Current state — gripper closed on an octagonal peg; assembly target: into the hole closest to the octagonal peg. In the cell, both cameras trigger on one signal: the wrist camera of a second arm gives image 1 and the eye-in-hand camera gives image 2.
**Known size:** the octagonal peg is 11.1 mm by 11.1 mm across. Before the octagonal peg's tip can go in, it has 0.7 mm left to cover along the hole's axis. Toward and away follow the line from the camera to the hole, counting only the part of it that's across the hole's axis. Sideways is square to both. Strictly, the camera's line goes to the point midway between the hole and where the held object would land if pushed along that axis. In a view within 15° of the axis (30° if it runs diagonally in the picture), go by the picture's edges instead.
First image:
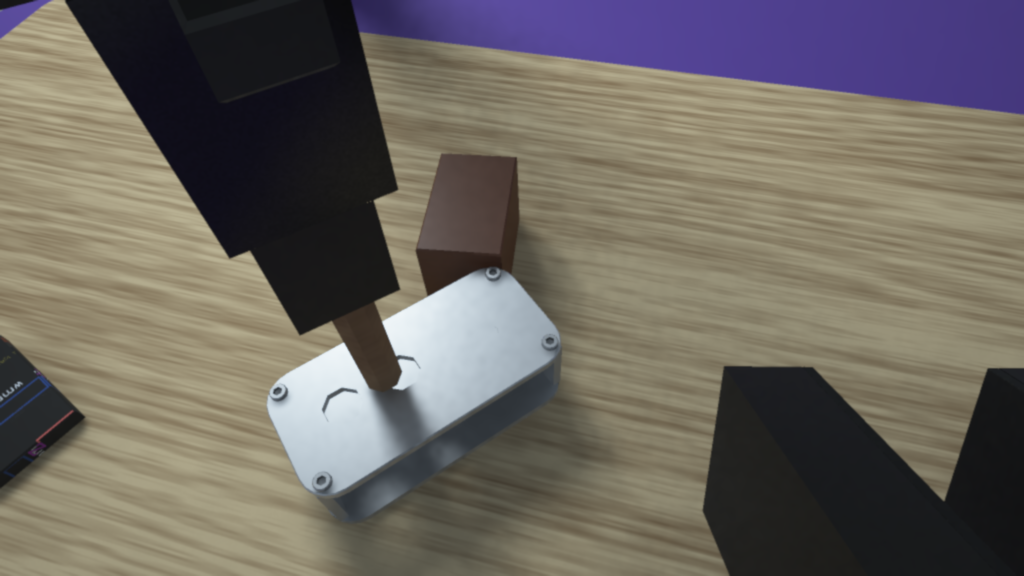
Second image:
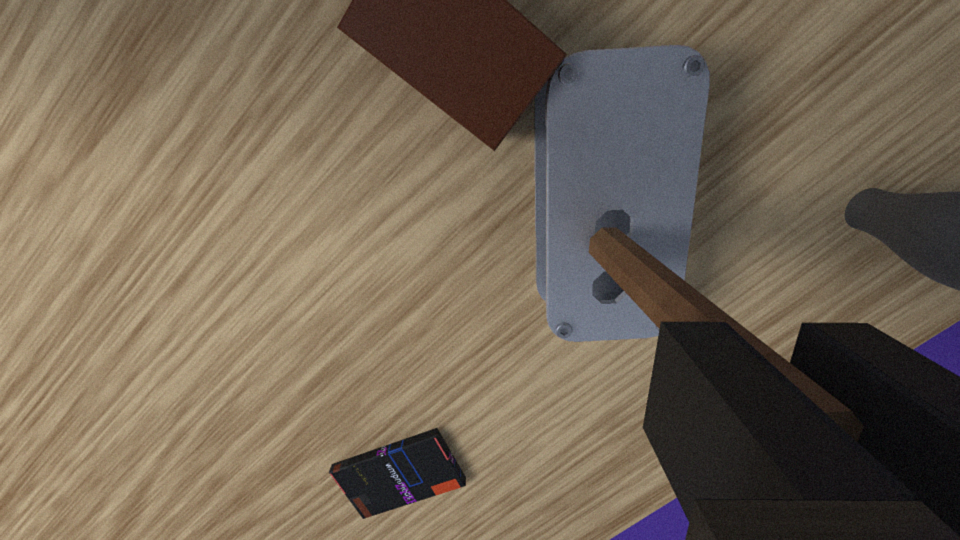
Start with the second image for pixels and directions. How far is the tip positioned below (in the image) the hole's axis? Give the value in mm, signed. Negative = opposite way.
5.1

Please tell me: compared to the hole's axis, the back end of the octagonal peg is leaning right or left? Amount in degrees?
5° right

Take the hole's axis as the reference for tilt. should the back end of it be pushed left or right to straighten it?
left

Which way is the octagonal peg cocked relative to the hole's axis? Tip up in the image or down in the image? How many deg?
1° up
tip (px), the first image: [382, 374]
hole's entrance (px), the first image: [400, 371]
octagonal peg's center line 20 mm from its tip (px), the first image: [369, 346]
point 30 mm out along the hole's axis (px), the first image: [379, 320]
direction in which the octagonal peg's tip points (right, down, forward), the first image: [0.00, 0.50, 0.86]
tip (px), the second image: [606, 244]
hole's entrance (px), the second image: [614, 228]
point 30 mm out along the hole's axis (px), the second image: [649, 264]
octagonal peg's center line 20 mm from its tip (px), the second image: [633, 269]
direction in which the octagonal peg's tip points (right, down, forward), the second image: [-0.10, -0.38, 0.92]
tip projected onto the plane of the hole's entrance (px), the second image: [606, 244]
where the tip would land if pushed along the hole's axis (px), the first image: [383, 375]
